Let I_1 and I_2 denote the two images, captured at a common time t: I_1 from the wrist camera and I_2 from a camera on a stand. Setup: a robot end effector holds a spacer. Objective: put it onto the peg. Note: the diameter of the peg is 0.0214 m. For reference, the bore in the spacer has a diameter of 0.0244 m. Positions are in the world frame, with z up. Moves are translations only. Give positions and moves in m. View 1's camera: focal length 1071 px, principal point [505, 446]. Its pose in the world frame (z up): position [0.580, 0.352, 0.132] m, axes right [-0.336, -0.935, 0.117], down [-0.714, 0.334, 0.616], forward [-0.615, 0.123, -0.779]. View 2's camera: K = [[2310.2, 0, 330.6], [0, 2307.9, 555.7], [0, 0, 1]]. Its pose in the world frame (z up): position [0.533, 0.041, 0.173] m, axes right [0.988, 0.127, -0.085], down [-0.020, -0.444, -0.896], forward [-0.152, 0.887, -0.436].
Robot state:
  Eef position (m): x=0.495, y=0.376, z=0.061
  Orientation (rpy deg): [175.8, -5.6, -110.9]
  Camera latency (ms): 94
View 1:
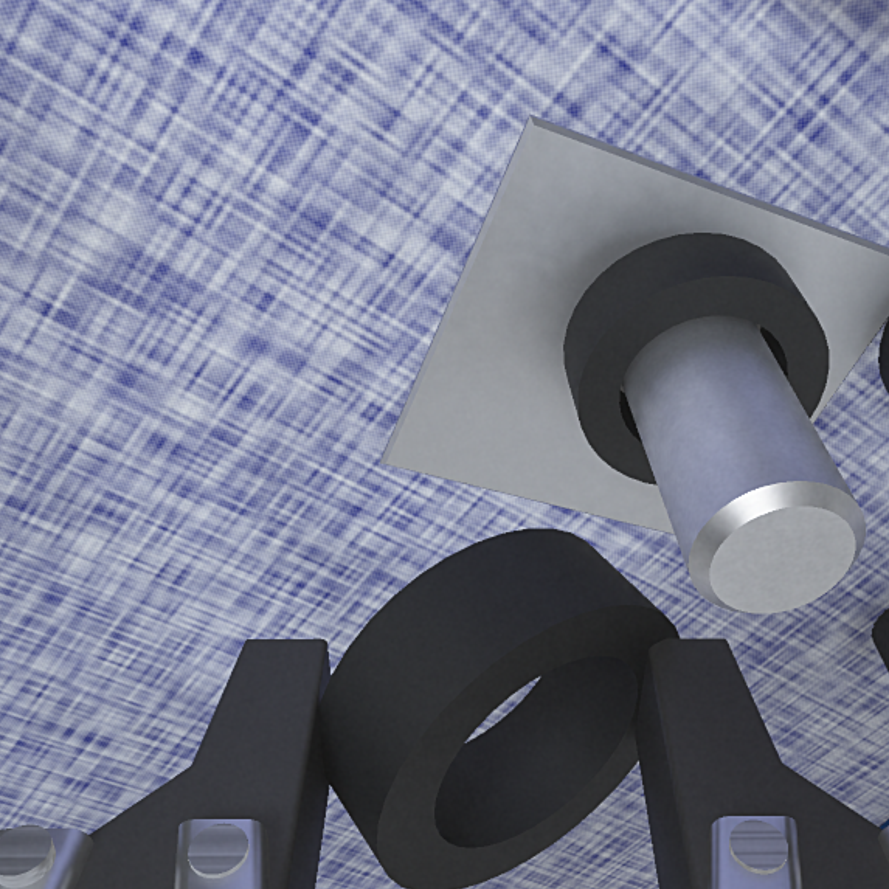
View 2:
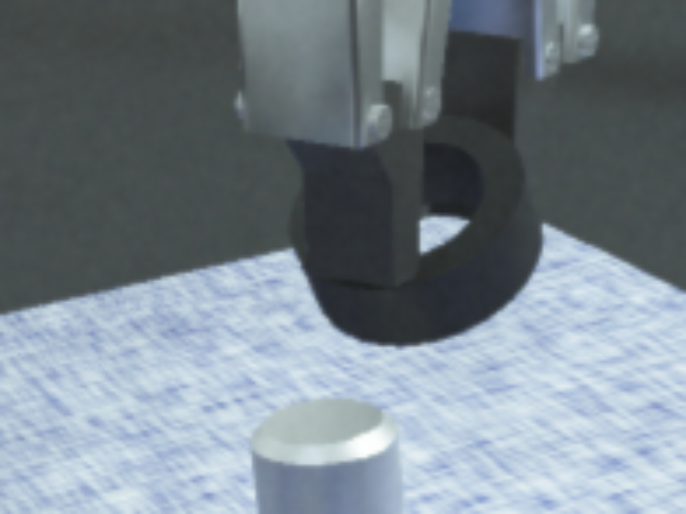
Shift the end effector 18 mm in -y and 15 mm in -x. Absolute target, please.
x=0.480, y=0.358, z=0.061
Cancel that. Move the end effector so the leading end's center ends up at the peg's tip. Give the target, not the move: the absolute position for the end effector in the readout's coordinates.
x=0.482, y=0.340, z=0.050
